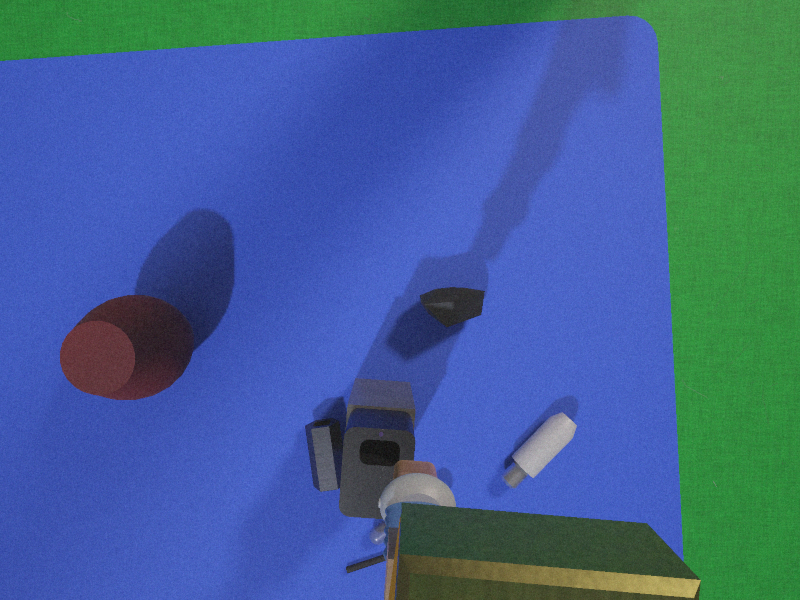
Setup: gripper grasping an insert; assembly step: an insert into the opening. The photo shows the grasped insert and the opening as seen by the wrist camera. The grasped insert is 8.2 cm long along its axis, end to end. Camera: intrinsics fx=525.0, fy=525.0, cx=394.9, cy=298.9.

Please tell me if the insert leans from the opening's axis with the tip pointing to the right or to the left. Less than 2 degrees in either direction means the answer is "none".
none
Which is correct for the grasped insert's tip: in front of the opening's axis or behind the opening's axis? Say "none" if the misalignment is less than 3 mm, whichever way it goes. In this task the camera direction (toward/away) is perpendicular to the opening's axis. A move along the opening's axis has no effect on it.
none
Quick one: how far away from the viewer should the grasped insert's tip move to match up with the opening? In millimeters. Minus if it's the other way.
-2.2
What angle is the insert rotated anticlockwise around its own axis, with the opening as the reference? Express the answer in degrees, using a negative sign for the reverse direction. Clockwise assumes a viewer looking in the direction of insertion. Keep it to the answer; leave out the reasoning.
0
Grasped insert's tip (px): (414, 472)
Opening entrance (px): (379, 452)
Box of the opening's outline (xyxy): [359, 439, 399, 466]
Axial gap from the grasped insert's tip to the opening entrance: 18.7 mm
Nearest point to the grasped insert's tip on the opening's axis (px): (379, 469)
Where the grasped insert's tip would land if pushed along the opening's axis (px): (412, 456)
